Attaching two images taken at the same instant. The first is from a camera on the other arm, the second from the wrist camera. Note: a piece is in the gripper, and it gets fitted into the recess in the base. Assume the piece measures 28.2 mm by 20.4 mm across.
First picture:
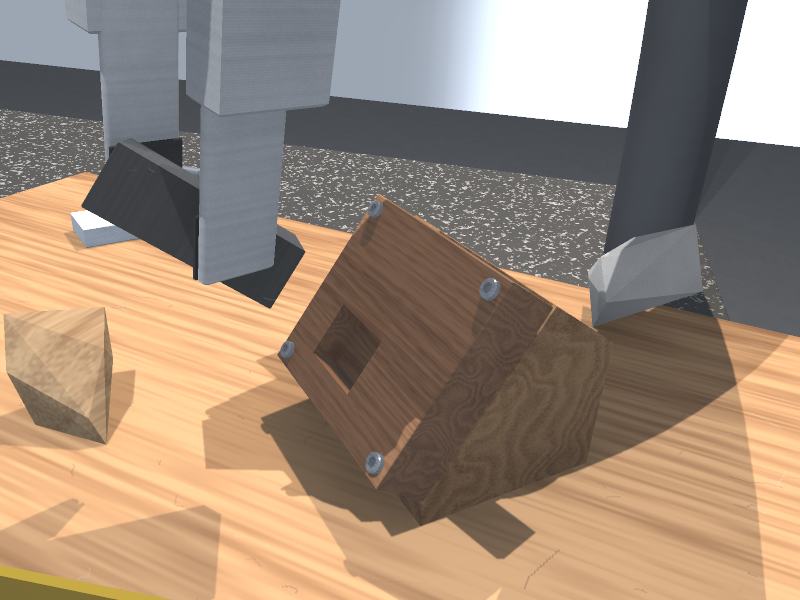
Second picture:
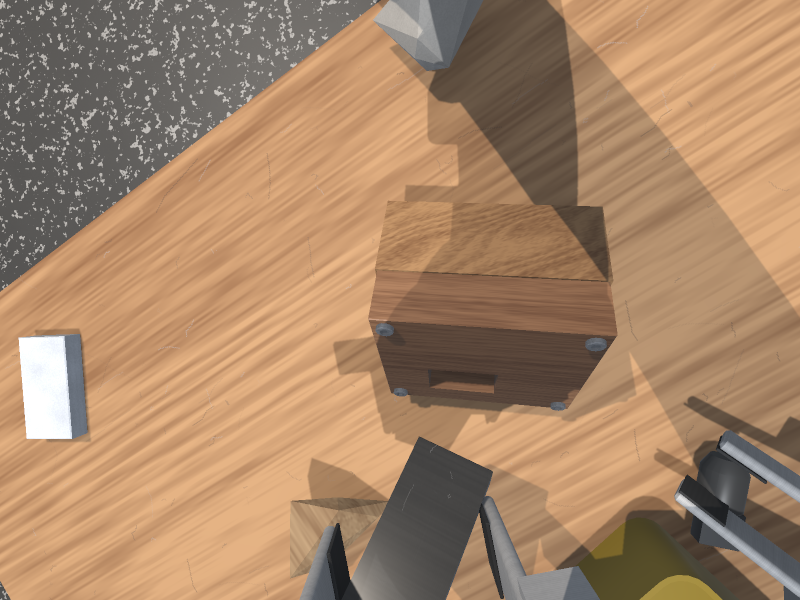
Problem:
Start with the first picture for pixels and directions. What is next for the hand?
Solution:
Tilt the piece's rear end 5° toward the bottom of the picture and 19° toward the viewer, pivoting on its tip. Shift the piece 15 mm toward the bottom of the picture and 3 mm away from the viewer. Then guide it straight in.

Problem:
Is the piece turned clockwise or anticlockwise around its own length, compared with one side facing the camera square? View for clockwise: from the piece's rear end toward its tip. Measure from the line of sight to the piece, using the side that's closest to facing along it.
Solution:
Clockwise
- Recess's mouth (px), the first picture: [345, 347]
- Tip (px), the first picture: [284, 270]
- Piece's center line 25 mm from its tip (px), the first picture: [213, 230]
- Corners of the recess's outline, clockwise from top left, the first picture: [343, 304], [381, 341], [347, 394], [312, 352]
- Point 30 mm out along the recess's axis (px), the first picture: [277, 318]
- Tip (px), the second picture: [455, 460]
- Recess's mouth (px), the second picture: [462, 381]
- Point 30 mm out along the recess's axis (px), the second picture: [458, 451]
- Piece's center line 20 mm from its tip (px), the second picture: [432, 513]
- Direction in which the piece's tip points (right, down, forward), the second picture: [0.45, -0.78, 0.44]
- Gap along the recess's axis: 37 mm
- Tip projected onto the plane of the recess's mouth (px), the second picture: [461, 367]
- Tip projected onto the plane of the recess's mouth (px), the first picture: [367, 310]
